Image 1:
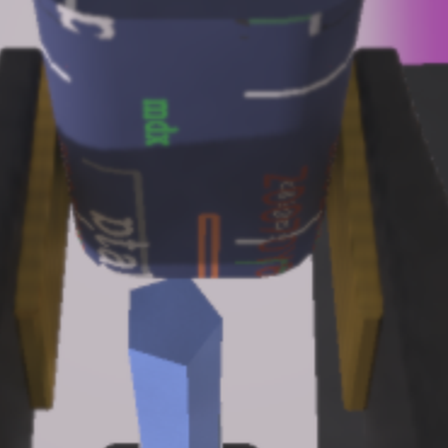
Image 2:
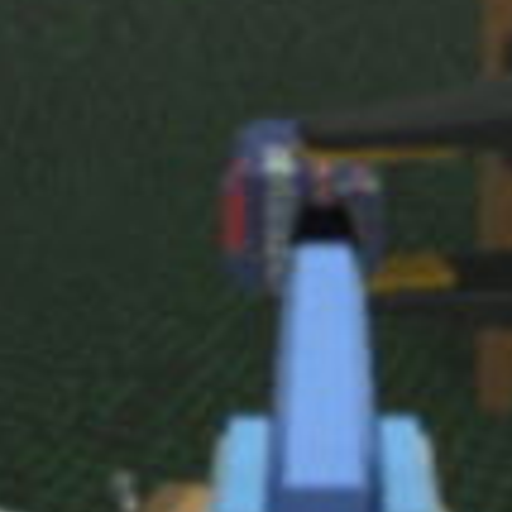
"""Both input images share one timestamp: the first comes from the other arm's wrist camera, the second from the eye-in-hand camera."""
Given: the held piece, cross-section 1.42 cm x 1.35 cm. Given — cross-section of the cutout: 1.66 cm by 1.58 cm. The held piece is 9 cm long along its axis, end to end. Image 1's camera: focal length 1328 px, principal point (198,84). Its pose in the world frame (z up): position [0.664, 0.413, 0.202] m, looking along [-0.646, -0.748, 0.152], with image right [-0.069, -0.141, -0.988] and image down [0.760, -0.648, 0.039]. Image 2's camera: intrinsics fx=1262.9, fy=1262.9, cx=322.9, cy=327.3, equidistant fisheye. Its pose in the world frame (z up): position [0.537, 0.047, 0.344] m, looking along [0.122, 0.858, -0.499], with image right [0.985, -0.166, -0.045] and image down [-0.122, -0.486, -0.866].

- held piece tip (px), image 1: (170,318)
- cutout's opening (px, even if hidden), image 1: (207,183)
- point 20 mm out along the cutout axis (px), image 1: (206,254)
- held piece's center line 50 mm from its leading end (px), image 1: (176,423)
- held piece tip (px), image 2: (323,277)
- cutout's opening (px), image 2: (323,235)
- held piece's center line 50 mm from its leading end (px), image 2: (323,390)
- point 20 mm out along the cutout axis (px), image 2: (323,265)
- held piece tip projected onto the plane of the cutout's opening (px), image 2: (323,213)
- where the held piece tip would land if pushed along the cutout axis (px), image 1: (164,183)

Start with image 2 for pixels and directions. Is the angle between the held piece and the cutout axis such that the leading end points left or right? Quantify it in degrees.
0.0°

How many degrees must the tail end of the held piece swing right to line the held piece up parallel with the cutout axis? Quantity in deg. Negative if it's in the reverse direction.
0.0

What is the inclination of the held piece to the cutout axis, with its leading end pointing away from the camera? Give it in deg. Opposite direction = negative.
-0.2

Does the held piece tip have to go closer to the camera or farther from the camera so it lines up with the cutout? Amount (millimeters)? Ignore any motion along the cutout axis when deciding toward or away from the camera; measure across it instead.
farther, 5.0 mm

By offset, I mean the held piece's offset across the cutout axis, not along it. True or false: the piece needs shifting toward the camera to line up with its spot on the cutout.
False

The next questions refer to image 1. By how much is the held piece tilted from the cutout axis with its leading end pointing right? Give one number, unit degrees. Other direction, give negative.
-0.2

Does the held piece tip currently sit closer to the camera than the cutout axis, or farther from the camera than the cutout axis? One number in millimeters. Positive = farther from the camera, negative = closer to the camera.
+0.1

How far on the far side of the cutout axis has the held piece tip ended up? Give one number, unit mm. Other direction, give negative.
+0.1

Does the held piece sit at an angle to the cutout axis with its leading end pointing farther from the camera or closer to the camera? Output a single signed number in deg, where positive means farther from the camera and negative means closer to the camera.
0.0
